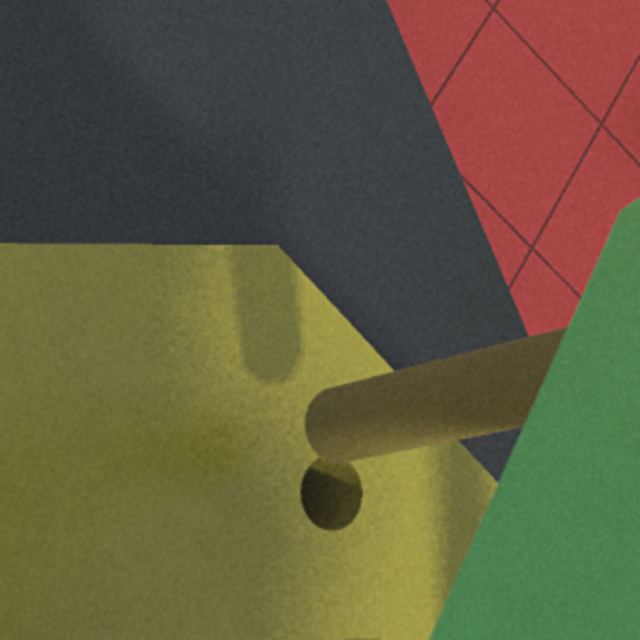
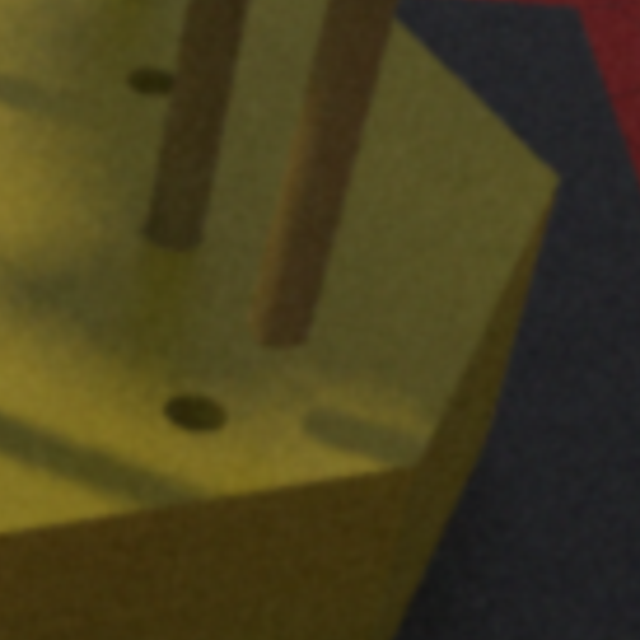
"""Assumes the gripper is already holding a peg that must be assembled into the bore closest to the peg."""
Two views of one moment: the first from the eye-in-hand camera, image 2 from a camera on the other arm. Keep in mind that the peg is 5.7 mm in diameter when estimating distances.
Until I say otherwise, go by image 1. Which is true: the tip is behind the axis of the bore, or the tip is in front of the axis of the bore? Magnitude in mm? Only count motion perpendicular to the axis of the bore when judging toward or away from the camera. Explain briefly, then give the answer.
Image 1: tip at (333, 425), bore at (331, 492)
Image 2: tip at (276, 334), bore at (195, 413)
Let g be the gap along the axis, d the offset away from image 1's camera, and s the offset downward in image 1
s ≈ -5.0 mm
In image 1 it looks 0.7 mm out along the axis: 0.57 g + 0.82 d + 0.02 s = 0.7
In image 2 it looks 8.6 mm out along the axis: 0.81 g - 0.57 d + 0.08 s = 8.6
Solving: g = 7.9 mm, d = -4.5 mm
Answer: 4.5 mm in front

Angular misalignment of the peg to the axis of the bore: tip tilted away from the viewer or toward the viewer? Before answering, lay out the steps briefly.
Tip at (333, 425)
20 mm back along its center line: (491, 389)
If it were straight, that would be at (500, 396)
The difference has a component of 7.4 px toward the viewer
At about 11.36 px/mm, that's 7.4 / 11.36 = 0.7 mm
Its rear end leans asin(0.7 / 20) = 2° that way, so its tip points away from the viewer
Answer: Away

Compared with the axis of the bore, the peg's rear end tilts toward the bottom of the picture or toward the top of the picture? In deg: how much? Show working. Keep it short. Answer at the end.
Tip at (333, 425)
20 mm back along its center line: (491, 389)
If it were straight, that would be at (500, 396)
The difference has a component of 7.6 px toward the top of the picture
At about 14.92 px/mm, that's 7.6 / 14.92 = 0.5 mm
Its rear end leans asin(0.5 / 20) = 1° that way, so its tip points toward the bottom of the picture
Answer: 1 deg up
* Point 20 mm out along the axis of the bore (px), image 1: (488, 471)
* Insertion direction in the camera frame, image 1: [-0.65, 0.24, 0.72]
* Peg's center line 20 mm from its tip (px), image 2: (325, 147)
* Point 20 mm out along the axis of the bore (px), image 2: (233, 233)
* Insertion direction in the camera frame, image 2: [-0.05, 0.82, 0.57]
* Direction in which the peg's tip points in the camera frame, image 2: [-0.09, 0.83, 0.55]
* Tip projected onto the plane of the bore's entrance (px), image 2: (260, 403)
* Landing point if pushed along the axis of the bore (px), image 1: (276, 436)
